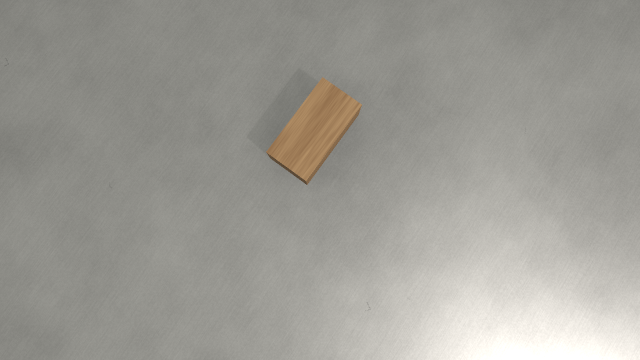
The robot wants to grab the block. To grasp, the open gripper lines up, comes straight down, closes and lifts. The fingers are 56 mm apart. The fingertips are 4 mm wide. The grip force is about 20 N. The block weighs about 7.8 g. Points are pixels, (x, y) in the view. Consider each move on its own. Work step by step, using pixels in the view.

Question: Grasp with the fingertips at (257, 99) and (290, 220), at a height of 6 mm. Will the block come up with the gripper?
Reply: Way in: clear.
The fingers overlap it by 10 mm from their tips.
They meet a corner or a slope.
That's too steep for friction to hold.
Answer: No.

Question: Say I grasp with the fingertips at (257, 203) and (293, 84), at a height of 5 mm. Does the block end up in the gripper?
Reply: Way in: clear.
The fingers overlap it by 11 mm from their tips.
They meet a corner or a slope.
That's too steep for friction to hold.
Answer: No.

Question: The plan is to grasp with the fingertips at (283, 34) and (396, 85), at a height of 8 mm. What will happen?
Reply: Way in: clear.
Between the pads: nothing. They close 11 mm to the side of it.
Answer: The fingers miss it, and close on air.

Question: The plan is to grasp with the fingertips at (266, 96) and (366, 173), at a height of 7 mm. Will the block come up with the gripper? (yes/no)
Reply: Way in: clear.
The fingers overlap it by 8 mm from their tips.
Width at the pads: 20 mm
Once gripped, the pads press on it head-on.
Weight: about 7.8 g
Center of mass: (314, 132), 0 mm horizontally from the middle of where it's gripped
The pads can hold that.
Answer: yes

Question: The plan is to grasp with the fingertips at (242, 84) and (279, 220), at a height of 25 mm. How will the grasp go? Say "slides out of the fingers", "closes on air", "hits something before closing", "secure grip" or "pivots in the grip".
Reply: Way in: clear.
Between the pads: nothing. They close 10 mm short of it.
Answer: closes on air
